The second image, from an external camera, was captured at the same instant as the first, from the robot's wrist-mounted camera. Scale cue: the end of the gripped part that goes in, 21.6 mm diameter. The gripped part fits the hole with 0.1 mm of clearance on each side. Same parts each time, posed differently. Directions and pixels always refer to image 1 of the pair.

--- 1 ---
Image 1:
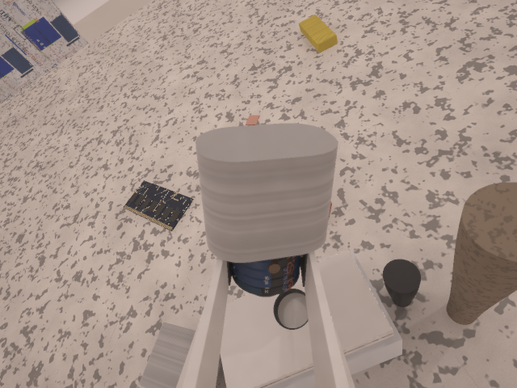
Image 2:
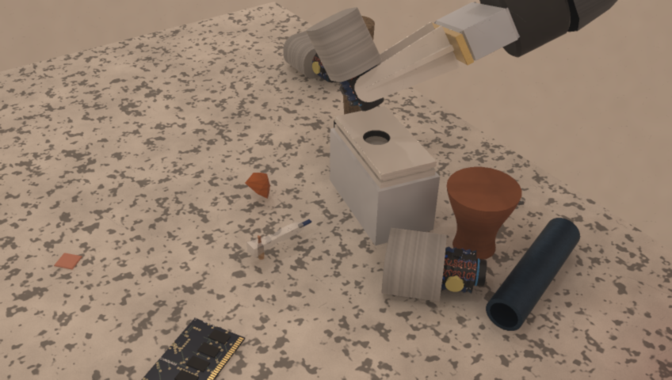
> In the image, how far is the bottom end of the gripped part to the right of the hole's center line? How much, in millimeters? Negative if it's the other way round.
-4
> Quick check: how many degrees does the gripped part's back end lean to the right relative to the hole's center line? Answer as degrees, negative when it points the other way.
18
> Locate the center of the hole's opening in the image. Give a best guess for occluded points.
(292, 308)

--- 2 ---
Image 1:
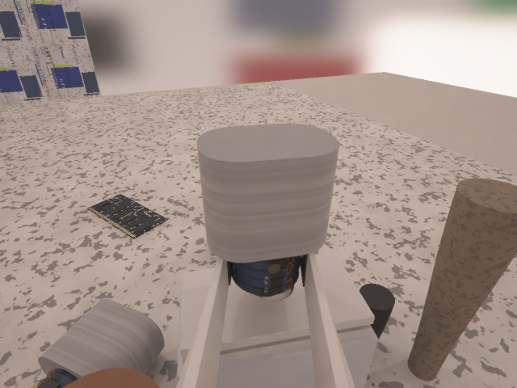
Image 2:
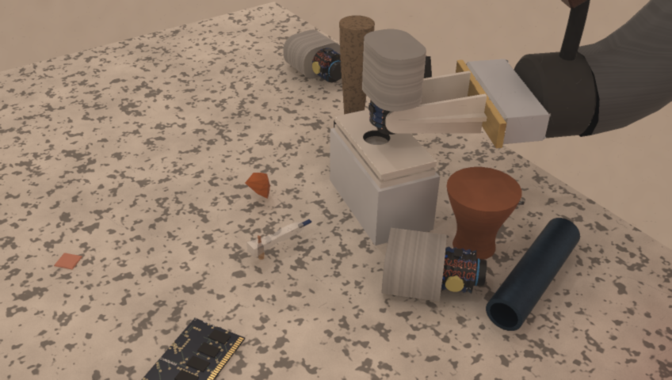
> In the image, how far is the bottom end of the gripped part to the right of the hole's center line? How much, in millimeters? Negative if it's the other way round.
-5
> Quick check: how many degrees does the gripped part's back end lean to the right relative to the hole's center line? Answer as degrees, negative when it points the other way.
0
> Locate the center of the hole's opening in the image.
(273, 284)

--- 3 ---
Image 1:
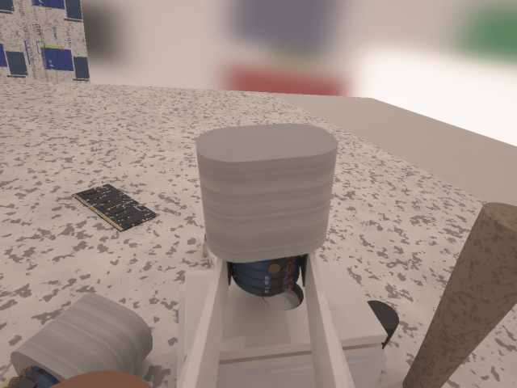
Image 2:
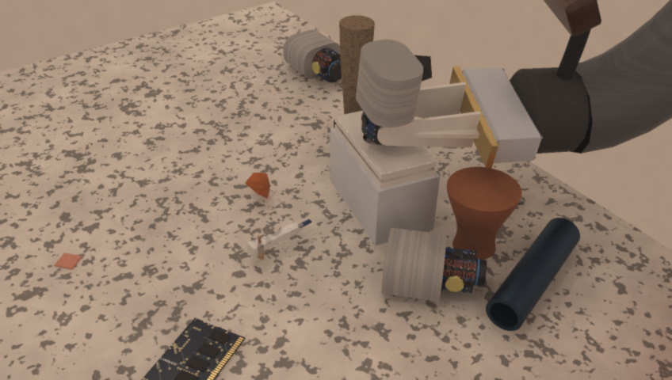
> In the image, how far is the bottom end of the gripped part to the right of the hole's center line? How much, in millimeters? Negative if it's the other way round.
-10
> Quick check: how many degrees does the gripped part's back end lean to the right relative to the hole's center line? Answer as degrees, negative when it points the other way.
-7
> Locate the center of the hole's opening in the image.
(281, 292)

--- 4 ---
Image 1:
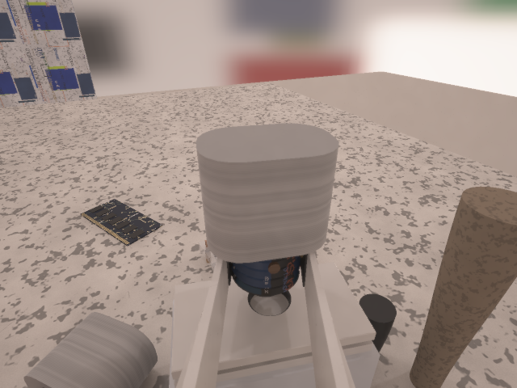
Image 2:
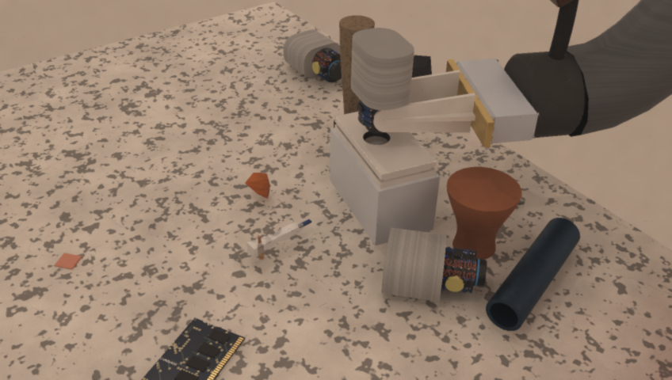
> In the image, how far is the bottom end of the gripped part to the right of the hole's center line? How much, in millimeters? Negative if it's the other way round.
-2
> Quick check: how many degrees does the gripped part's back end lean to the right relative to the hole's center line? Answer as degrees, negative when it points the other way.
0
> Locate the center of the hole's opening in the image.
(269, 297)
